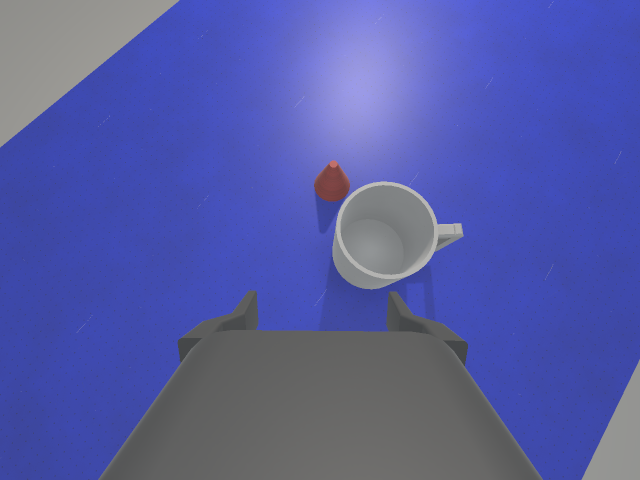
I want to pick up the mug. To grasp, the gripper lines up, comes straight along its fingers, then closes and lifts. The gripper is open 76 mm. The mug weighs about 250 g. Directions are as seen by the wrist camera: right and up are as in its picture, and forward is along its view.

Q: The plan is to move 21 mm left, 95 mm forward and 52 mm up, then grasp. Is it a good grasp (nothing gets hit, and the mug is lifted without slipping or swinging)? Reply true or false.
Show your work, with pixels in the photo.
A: Open fingertips: (257, 226) and (339, 227)
Their height above the table: 76 mm
Way in: a finger hits the mug at (345, 247).
Answer: false
